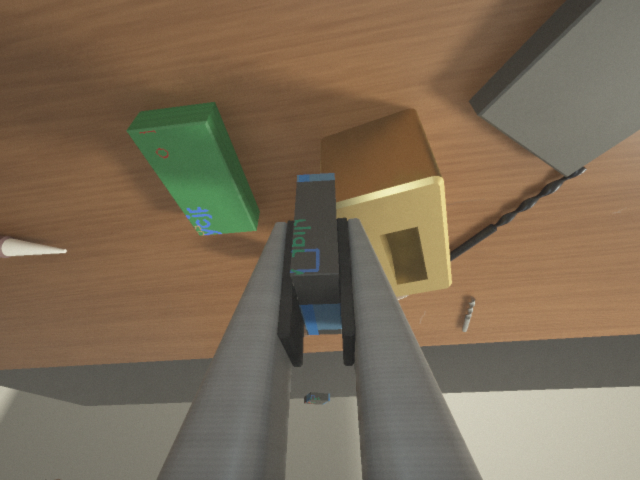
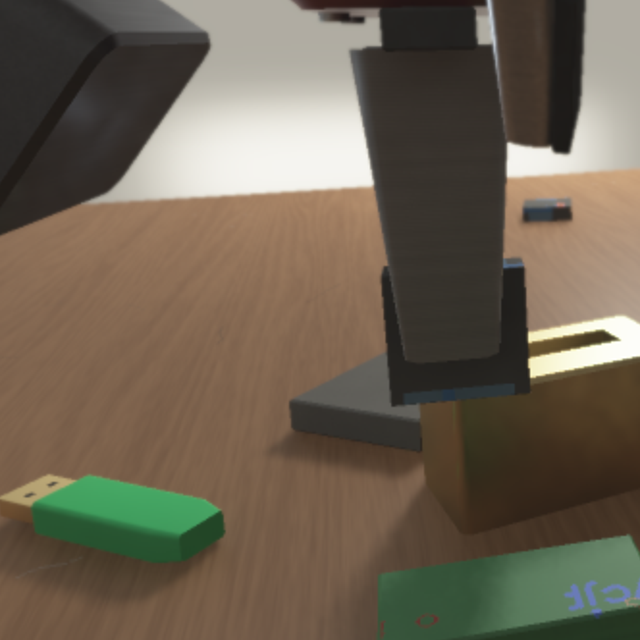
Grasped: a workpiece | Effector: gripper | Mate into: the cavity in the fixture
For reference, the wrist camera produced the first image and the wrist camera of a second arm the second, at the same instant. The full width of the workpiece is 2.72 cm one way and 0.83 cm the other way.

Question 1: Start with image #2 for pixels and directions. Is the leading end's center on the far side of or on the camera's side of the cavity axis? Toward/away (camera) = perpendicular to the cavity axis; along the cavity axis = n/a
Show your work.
Image #2: leading end at (461, 392), cavity at (556, 344)
Image #1: leading end at (320, 215), cavity at (406, 259)
Let g be the gap along the axis, d the offset away from image #2's camera, and s the offset to the right in image #2
s ≈ -20.8 mm
In image #2 it looks -8.6 mm out along the axis: 0.95 g + 0.32 d + 0.02 s = -8.6
In image #1 it looks -18.6 mm across the axis (right is positive): 0.95 d - 0.31 s = -18.6
Solving: g = 0.3 mm, d = -26.4 mm
Answer: Camera's side
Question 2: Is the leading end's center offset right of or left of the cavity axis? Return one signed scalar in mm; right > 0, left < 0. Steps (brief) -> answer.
Leading end at (461, 392), cavity at (556, 344)
Gap along the axis ≈ 0.1 mm
Pushed straight in, it lands at (461, 393)
Its miss has a component of 96.7 px left
Scale that way ≈ 4.65 px/mm
Offset = 96.7 / 4.65 = 20.8 mm
Answer: -20.8
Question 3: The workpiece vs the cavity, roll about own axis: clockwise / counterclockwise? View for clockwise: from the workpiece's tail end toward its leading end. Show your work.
Across its leading end, its midline runs from (392, 399) to (528, 386)
Matched to the cavity, that would run from (394, 406) to (524, 379)
So it's rolled about 17° clockwise
Answer: Clockwise
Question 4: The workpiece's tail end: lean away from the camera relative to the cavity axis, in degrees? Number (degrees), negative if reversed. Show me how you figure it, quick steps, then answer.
If it were straight, the workpiece would be seen about 69° from end-on
It's seen about 69° from end-on
Its tail end leans 69 - 69 = 0°
Answer: 0
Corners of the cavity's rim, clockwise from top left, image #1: (379, 235), (417, 226), (428, 279), (397, 284)
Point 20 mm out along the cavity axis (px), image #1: (419, 320)
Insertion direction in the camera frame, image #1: [0.00, -0.78, 0.62]
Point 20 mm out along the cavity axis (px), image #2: (552, 261)
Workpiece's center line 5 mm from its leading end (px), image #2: (460, 369)
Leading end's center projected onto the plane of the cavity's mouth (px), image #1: (320, 214)
